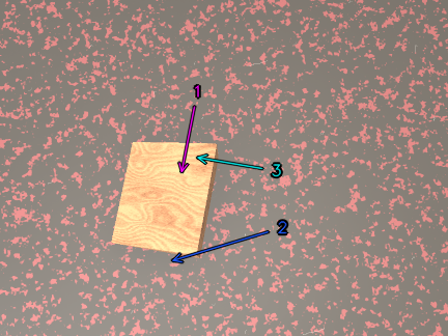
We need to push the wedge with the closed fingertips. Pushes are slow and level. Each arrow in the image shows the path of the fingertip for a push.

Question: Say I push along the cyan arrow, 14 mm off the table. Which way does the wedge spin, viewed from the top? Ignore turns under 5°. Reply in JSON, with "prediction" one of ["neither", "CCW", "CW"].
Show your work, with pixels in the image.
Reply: The push goes from (262, 168) to (198, 157).
In the image, it goes mostly left.
The center of mass is at (175, 198).
The push's line passes above the center of mass.
Pushing left, above the center of mass, turns it counterclockwise.
Answer: {"prediction": "CCW"}
